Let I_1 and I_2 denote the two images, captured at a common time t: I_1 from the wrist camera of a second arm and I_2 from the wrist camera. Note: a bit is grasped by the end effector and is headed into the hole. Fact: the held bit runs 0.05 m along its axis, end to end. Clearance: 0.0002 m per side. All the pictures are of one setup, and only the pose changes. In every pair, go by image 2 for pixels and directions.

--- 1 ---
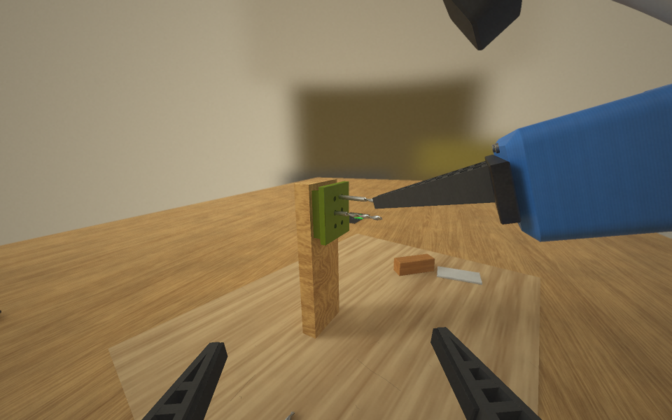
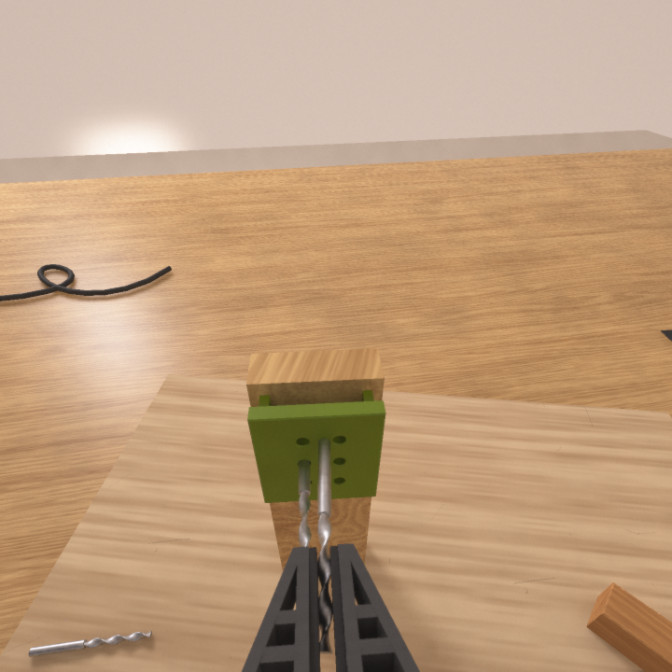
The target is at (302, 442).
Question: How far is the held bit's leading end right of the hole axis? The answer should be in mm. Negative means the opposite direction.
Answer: +6.3
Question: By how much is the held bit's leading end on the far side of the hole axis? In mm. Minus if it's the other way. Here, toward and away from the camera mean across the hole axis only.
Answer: -0.6
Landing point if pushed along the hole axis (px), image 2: (324, 440)
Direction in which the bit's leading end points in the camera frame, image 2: [-0.03, -0.63, 0.77]

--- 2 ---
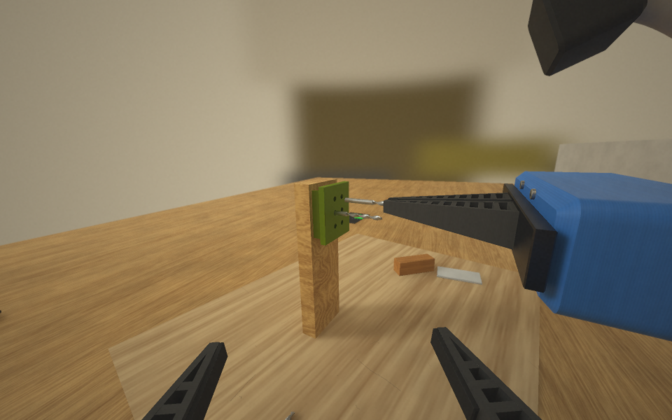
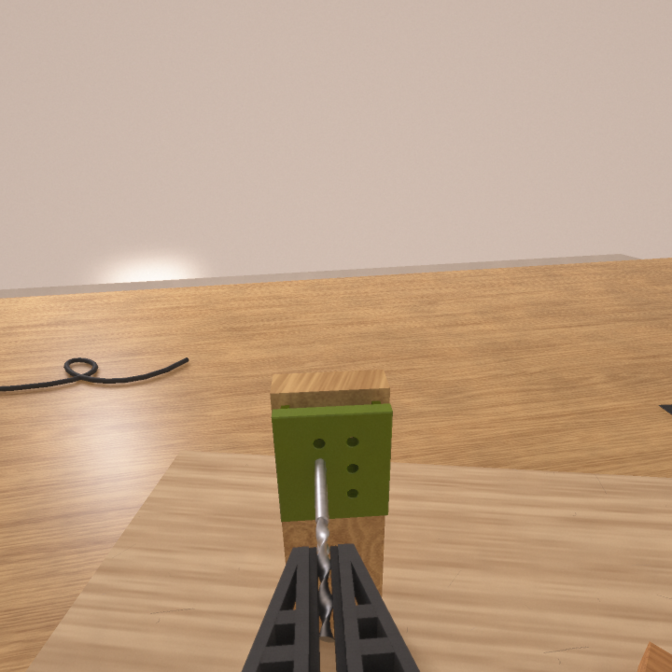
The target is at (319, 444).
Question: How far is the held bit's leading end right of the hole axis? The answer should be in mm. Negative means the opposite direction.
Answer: 0.0
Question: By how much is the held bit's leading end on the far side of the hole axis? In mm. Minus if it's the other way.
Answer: 0.0
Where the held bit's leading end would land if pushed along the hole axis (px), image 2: (319, 444)
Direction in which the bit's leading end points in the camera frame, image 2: [-0.06, -0.39, 0.92]

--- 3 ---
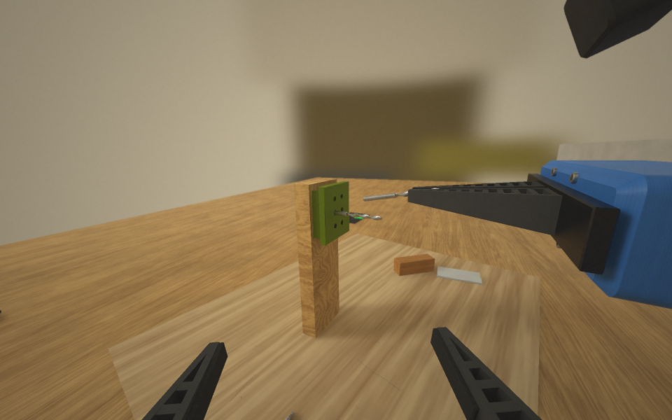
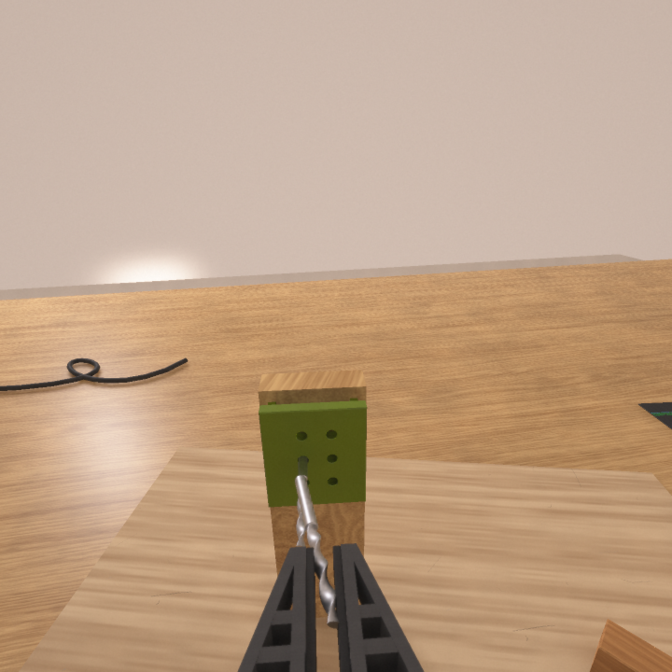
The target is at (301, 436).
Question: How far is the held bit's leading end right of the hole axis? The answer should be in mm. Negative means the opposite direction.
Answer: -0.1
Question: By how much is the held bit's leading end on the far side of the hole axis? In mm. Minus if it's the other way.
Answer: -1.8
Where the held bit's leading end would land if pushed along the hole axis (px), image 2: (301, 432)
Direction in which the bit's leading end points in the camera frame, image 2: [-0.21, -0.21, 0.95]

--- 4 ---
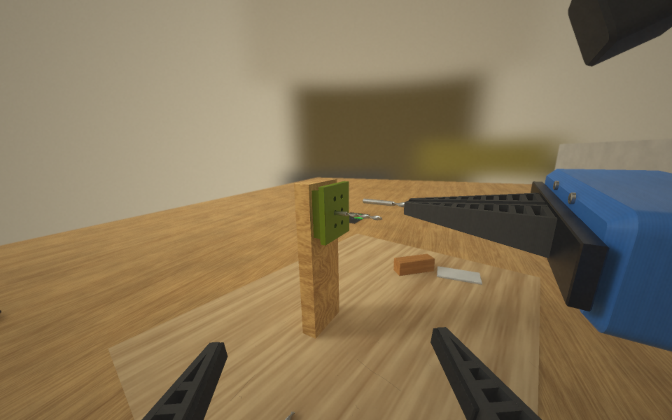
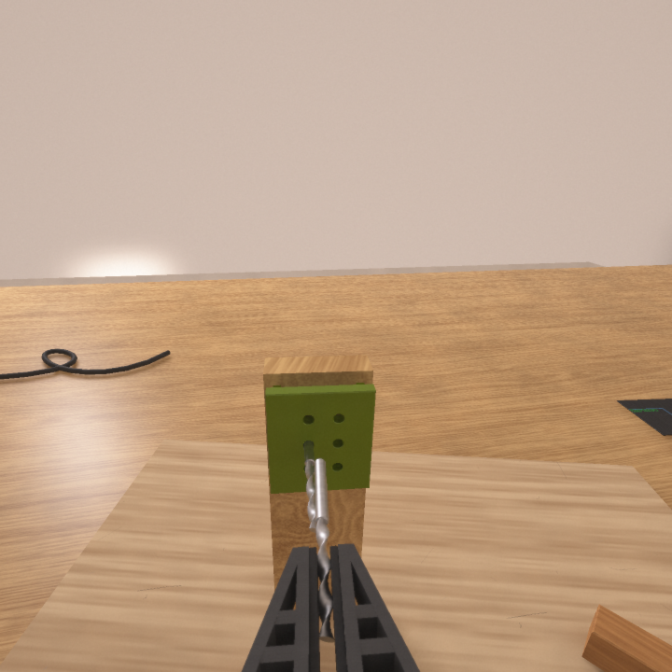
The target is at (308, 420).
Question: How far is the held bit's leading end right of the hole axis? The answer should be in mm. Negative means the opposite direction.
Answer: +2.5
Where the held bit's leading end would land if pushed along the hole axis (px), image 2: (315, 419)
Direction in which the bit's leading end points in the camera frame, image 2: [-0.06, -0.39, 0.92]

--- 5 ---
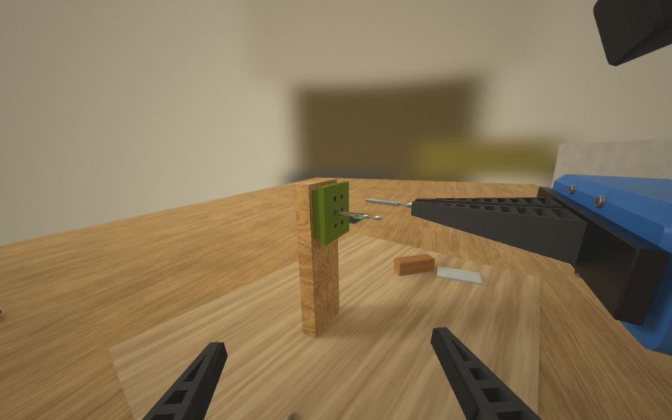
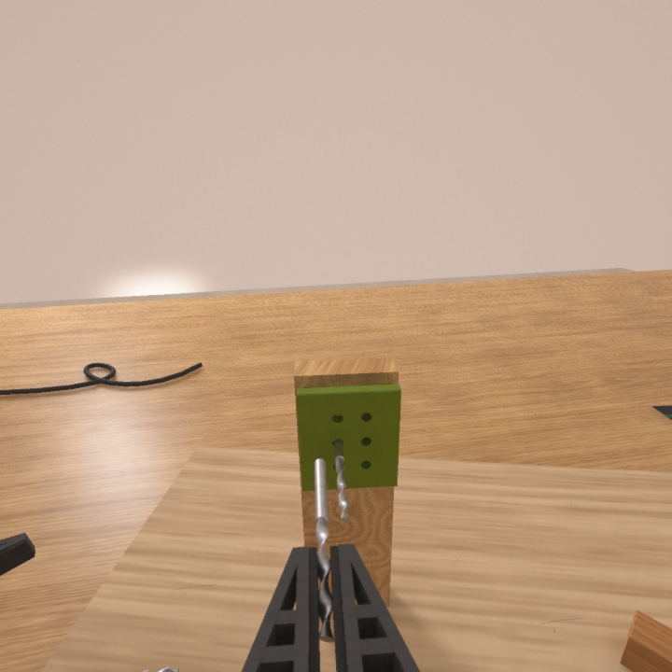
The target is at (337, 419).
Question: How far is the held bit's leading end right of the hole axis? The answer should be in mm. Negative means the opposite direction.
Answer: -6.8
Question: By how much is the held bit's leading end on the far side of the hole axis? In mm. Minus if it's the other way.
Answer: -3.4
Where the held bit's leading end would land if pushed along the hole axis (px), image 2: (318, 412)
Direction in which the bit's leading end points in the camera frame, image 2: [-0.06, -0.39, 0.92]

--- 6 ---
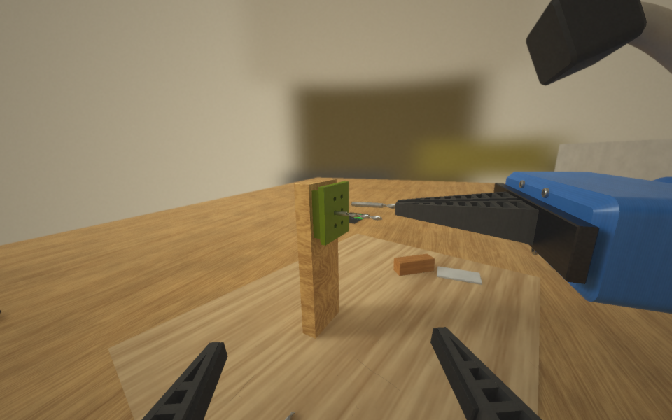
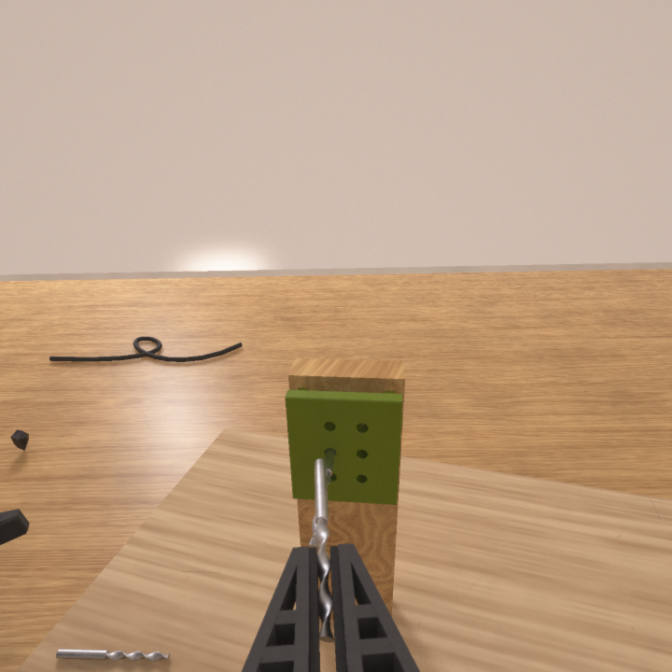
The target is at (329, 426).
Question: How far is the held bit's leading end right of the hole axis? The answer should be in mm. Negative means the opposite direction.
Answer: -0.9
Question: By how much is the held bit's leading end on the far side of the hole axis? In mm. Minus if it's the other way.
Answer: +2.3
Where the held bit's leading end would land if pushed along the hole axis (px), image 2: (326, 432)
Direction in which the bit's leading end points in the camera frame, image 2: [-0.06, -0.39, 0.92]
